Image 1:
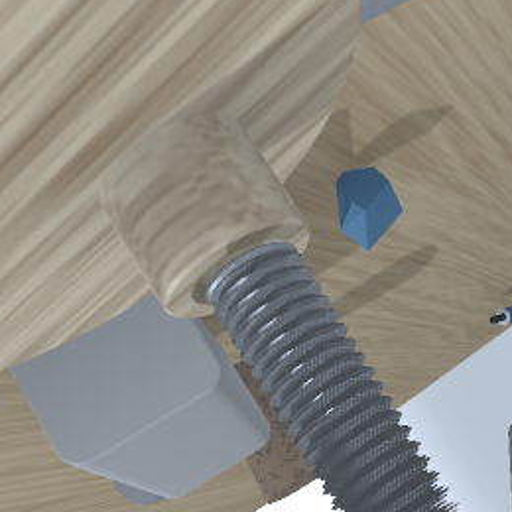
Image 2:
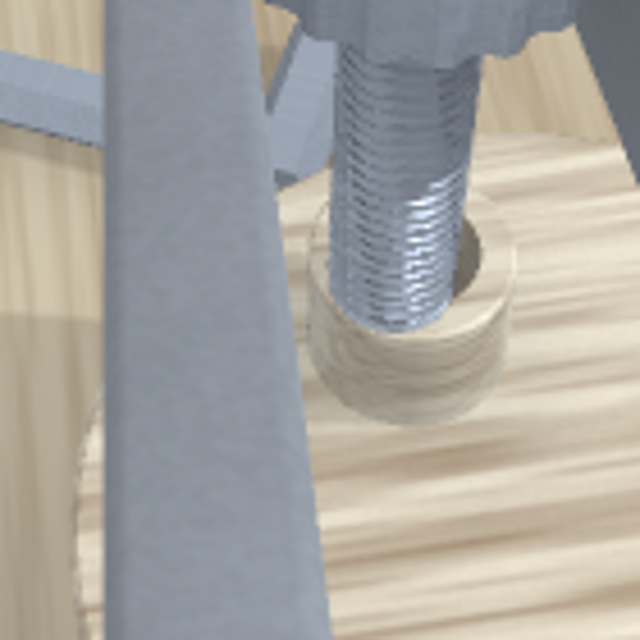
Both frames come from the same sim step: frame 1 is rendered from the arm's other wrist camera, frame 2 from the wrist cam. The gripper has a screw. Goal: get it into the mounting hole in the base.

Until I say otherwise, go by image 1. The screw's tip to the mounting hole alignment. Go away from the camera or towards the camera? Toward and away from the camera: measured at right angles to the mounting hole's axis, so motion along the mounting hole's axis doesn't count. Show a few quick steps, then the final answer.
Image 1: tip at (250, 271), mounting hole at (241, 272)
Image 2: tip at (390, 281), mounting hole at (412, 249)
Let g be the gap along the axis, d the offset away from image 1's camera, and s the offset to the right in image 1
s ≈ 0.9 mm
In image 1 it looks 0.4 mm out along the axis: 0.93 g + 0.36 d = 0.4
In image 2 it looks -2.6 mm out along the axis: 0.57 g + 0.81 d + 0.11 s = -2.6
Solving: g = 2.4 mm, d = -5.0 mm
=> away
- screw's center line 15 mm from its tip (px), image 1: (332, 403)
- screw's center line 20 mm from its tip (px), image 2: (403, 127)
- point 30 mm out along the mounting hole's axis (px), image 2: (431, 1)
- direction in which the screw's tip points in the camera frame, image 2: [0.09, 0.69, 0.72]
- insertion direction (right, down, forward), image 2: [0.09, 0.71, 0.70]
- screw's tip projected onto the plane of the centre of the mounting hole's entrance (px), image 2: (389, 297)
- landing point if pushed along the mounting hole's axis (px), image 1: (238, 251)
